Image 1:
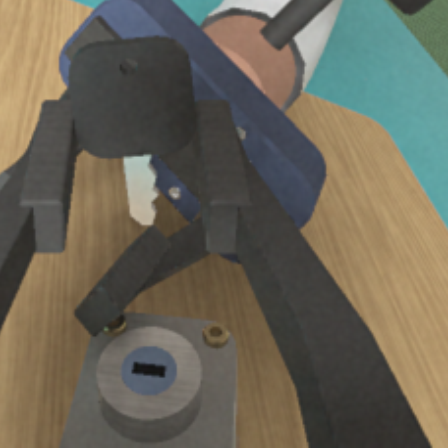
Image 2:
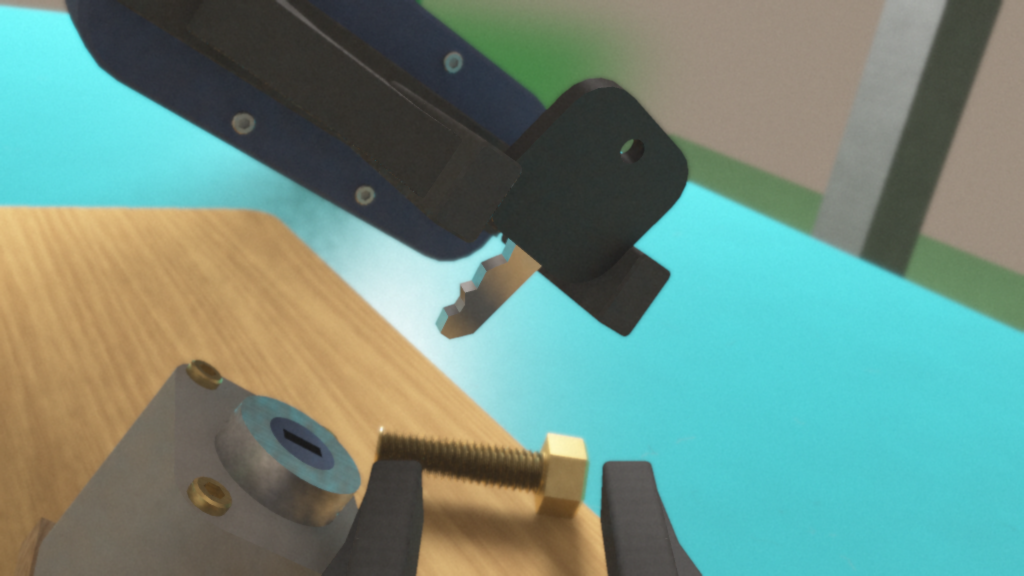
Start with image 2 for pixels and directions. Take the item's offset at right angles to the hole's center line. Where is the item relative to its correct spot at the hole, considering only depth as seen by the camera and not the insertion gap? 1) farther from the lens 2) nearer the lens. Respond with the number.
2
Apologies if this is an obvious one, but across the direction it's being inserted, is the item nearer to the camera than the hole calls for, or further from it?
nearer
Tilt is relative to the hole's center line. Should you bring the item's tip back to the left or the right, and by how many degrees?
The right, 6°
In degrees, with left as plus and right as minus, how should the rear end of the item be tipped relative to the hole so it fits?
+6°
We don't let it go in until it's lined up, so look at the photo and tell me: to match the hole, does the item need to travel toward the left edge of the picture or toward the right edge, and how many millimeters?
Toward the left edge, 6.4 mm
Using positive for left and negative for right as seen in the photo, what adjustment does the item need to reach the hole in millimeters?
+6.4 mm
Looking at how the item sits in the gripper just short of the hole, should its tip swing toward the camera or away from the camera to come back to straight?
Its tip should swing 2° toward the camera.
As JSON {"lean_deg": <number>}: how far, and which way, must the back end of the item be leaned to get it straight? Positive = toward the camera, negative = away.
{"lean_deg": -2}
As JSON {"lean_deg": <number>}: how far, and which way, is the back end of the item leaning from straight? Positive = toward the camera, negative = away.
{"lean_deg": 2}
